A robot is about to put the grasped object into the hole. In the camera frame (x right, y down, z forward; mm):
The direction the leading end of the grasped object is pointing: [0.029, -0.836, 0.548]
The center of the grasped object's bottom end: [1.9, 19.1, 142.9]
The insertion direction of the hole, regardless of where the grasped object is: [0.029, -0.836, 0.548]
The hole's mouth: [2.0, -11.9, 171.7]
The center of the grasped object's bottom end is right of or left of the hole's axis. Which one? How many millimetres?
right, 1.1 mm

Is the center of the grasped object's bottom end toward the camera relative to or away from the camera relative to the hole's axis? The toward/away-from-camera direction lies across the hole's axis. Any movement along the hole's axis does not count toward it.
toward

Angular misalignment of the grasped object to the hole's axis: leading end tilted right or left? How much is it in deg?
0°

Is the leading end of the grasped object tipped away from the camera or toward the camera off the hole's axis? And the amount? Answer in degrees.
0°
